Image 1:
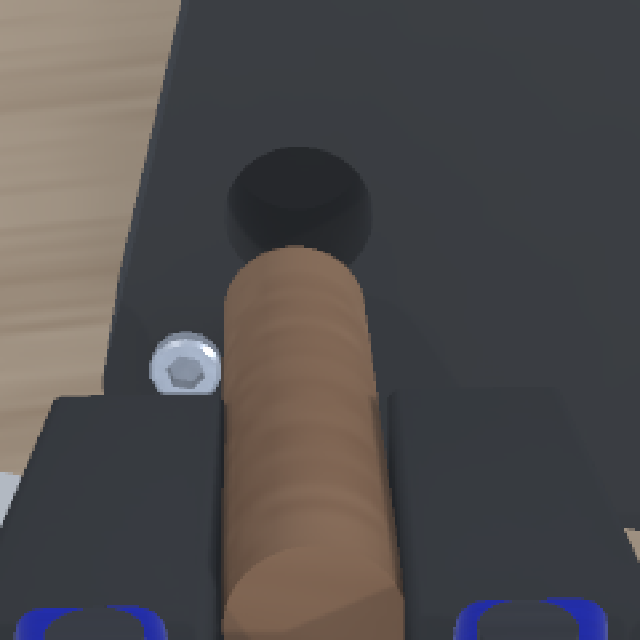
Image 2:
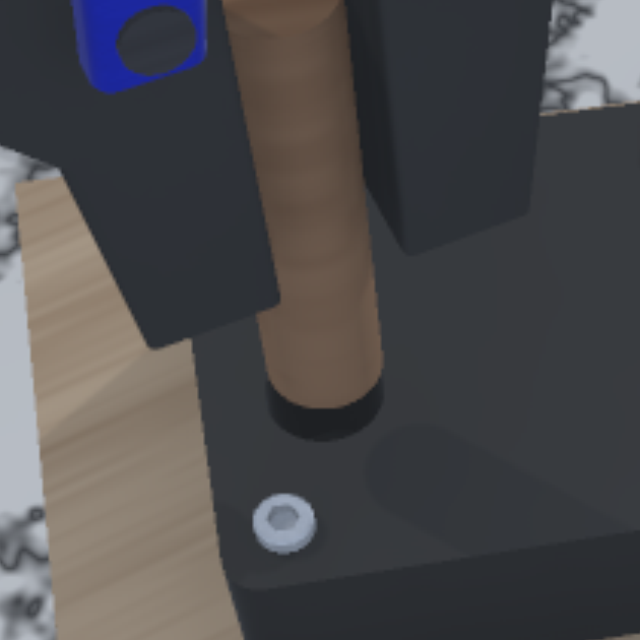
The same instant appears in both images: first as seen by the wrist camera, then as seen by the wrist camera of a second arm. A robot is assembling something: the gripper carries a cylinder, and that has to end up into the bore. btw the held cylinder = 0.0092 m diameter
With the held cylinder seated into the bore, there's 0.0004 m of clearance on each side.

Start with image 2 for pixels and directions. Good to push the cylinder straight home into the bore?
No. Move the cylinder 3.2 mm away from the camera. Then slide it straight in.
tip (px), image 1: (294, 312)
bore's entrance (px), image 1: (298, 216)
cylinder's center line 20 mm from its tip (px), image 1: (303, 453)
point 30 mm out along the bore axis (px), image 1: (301, 424)
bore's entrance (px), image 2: (324, 391)
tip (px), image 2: (324, 362)
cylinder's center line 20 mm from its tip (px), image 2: (299, 188)
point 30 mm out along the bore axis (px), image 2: (280, 146)
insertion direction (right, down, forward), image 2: [-0.04, 0.44, 0.90]
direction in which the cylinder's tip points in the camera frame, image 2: [-0.05, 0.47, 0.88]
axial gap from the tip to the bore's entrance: 8.4 mm
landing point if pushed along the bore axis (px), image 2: (335, 421)
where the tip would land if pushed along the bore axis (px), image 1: (293, 260)
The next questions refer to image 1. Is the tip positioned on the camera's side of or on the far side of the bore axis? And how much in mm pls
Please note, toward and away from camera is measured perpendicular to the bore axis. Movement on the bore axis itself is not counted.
3.2 mm to the far side
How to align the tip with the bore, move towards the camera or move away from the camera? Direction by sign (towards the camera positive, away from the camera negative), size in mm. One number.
3.2
